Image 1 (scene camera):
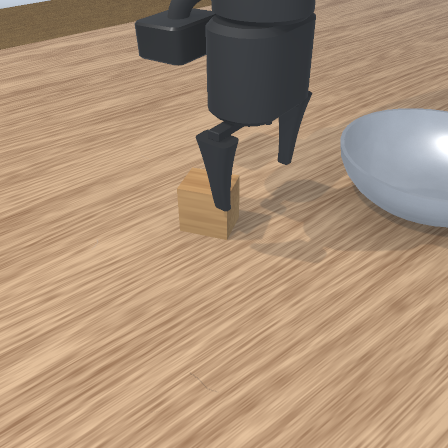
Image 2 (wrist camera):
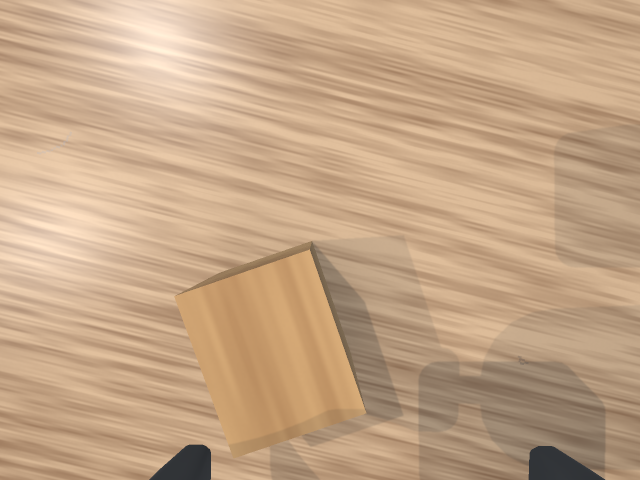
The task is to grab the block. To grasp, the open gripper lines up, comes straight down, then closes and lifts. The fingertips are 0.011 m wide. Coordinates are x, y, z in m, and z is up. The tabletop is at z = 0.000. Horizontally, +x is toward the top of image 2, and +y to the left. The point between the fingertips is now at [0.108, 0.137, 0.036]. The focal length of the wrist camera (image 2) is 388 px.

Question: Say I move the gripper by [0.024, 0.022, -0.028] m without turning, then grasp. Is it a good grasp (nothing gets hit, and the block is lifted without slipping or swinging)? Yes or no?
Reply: Yes

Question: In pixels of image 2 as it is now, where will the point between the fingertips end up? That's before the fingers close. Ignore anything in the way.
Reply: [285, 328]

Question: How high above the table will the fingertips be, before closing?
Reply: 0.008 m
